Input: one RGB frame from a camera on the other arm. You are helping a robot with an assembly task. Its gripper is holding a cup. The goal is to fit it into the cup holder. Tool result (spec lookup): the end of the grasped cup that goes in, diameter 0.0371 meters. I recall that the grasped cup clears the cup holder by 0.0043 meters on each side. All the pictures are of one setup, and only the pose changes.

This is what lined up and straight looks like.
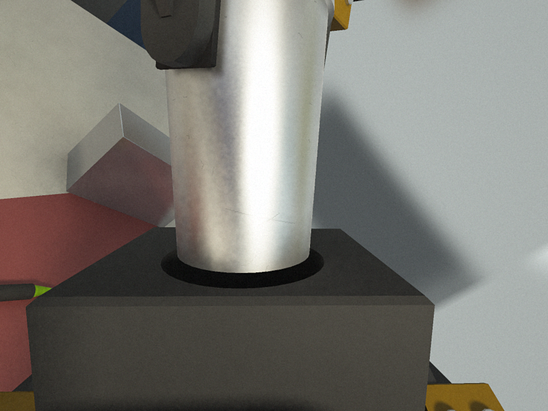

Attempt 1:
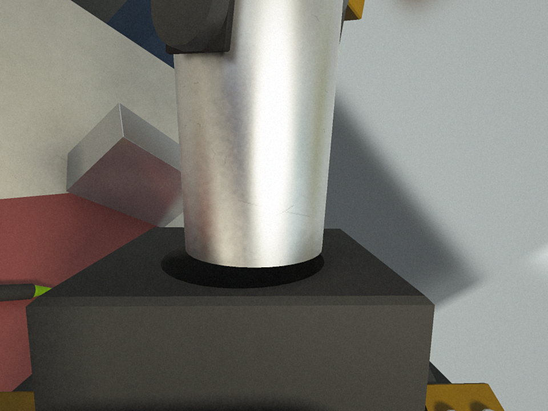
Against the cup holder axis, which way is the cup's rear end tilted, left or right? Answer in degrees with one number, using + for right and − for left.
0

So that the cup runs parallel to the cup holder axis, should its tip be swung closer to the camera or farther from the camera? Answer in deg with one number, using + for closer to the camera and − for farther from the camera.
0

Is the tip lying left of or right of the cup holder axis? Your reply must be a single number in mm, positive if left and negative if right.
-3

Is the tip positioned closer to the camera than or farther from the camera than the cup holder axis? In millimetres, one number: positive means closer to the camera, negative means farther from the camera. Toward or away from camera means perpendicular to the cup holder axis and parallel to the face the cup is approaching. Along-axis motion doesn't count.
3

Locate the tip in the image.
(254, 245)

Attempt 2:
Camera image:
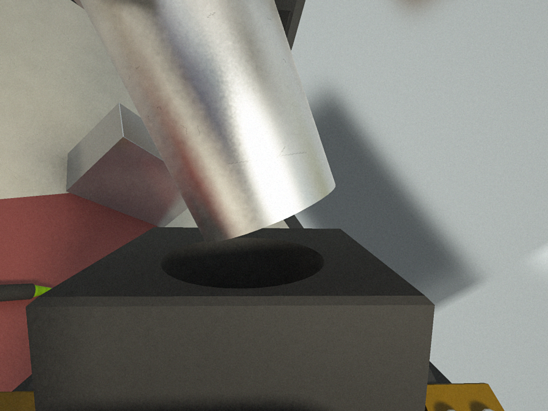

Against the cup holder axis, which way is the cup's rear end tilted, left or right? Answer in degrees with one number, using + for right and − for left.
-24

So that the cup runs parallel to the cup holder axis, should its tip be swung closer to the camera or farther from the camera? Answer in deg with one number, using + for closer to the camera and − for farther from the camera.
1

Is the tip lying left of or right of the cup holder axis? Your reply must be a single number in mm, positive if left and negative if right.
-7

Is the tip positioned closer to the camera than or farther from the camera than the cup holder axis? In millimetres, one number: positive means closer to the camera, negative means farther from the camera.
5

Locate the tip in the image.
(269, 209)

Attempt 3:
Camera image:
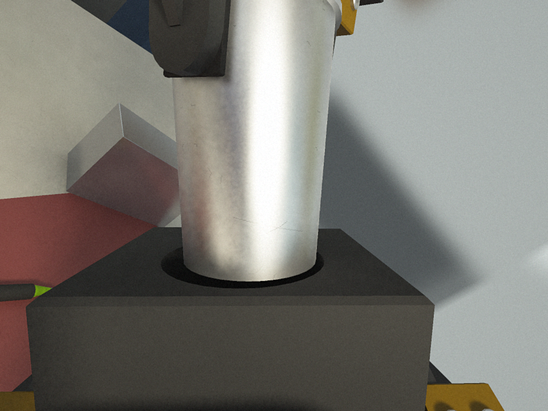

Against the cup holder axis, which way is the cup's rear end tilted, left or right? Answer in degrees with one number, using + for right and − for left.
0

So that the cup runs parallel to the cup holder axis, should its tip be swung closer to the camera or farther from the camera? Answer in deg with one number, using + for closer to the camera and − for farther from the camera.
0

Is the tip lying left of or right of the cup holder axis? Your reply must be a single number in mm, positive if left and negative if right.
-2

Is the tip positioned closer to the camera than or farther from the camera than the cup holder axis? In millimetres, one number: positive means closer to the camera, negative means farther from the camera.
1

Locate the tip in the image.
(250, 256)

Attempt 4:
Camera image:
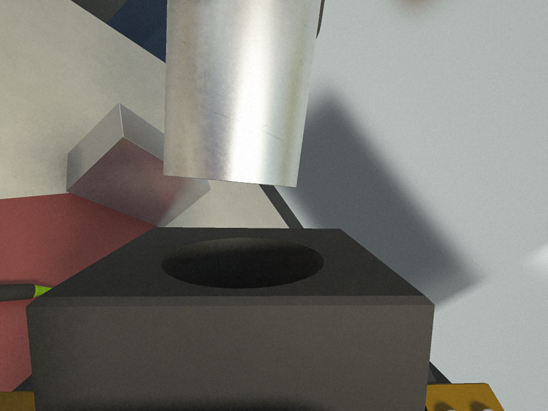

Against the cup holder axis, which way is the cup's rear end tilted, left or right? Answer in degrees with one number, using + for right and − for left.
4

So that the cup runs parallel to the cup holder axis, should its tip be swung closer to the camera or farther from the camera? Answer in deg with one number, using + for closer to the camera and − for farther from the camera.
-4

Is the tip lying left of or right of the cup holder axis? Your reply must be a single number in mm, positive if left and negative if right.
4

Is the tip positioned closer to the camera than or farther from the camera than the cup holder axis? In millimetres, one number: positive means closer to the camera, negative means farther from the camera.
-3

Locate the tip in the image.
(231, 181)

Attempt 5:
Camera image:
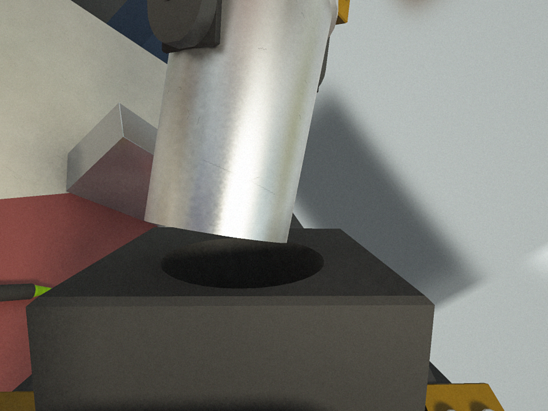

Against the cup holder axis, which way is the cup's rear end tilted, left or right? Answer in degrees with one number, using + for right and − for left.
10

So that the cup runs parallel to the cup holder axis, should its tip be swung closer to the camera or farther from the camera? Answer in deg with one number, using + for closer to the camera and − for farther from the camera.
-11

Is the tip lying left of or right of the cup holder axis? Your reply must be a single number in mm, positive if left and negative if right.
7

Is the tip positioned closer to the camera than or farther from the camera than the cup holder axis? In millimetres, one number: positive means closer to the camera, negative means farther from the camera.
5

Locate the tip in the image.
(218, 231)

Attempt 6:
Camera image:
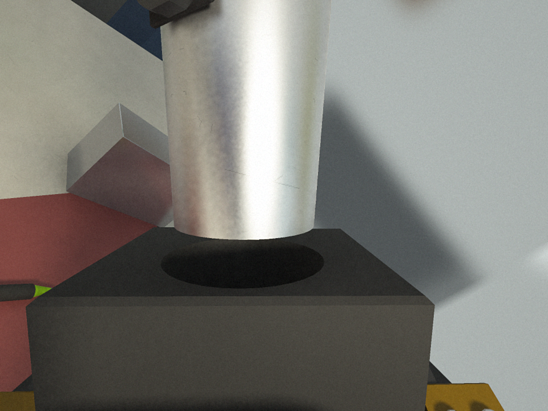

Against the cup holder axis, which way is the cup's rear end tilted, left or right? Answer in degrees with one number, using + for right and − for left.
0

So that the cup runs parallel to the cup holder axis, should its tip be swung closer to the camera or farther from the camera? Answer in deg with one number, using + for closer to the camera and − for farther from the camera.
0

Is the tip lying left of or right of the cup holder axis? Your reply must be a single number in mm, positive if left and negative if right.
0

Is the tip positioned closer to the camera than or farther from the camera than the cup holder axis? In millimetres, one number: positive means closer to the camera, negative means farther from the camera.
4

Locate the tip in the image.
(245, 223)

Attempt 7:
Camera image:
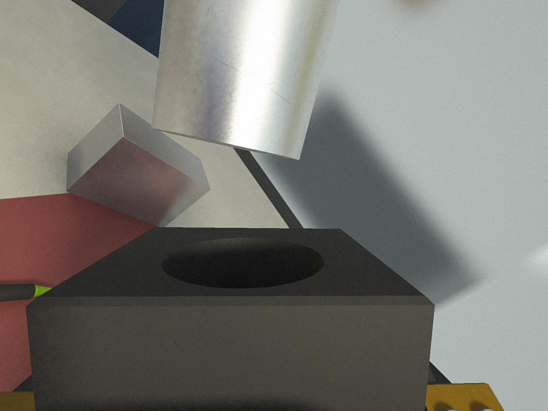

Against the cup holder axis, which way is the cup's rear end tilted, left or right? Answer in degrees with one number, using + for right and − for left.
11

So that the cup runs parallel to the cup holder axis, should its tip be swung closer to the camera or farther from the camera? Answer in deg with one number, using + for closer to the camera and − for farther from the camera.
2

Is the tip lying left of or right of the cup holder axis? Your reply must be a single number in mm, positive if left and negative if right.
4

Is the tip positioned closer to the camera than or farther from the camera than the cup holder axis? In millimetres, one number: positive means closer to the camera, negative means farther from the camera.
5

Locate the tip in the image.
(228, 145)
